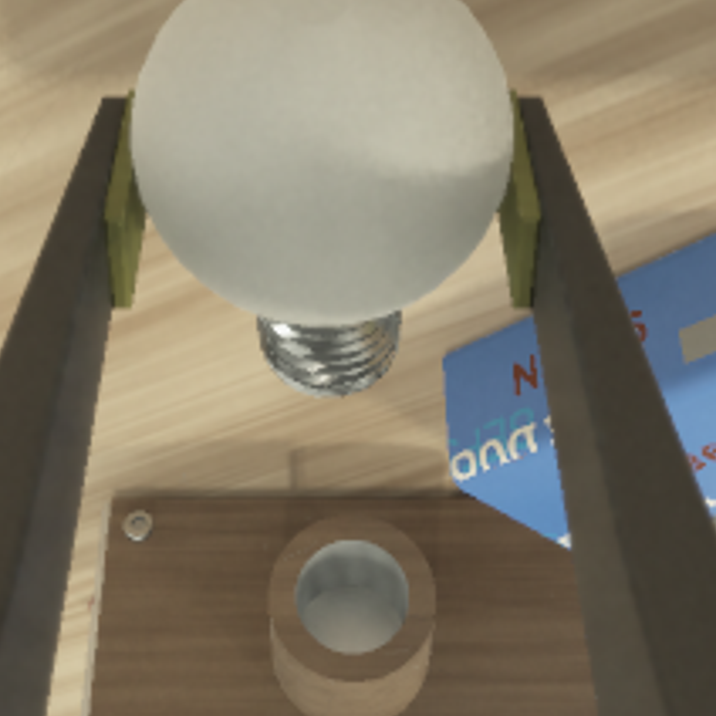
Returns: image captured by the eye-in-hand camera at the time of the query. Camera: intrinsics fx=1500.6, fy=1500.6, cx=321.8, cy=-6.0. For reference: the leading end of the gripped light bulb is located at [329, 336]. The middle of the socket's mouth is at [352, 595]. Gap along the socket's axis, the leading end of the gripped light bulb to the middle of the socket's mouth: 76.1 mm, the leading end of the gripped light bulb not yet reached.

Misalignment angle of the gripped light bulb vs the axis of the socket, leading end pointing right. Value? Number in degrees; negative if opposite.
1
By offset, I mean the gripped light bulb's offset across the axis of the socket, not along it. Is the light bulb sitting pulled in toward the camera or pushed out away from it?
Pulled in toward the camera, 1 mm.
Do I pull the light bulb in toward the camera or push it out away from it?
Push it out away from the camera, 1 mm.
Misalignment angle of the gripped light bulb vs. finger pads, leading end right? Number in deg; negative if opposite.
1
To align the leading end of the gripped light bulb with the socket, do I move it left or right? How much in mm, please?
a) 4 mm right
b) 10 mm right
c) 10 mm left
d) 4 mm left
a
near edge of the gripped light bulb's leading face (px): [328, 395]
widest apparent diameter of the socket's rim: 114 px
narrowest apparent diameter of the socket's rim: 112 px
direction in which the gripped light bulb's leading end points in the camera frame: [0.02, 0.69, 0.73]
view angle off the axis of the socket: 22 deg
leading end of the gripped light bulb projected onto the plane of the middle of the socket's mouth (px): [327, 600]
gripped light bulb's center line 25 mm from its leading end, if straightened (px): [330, 209]
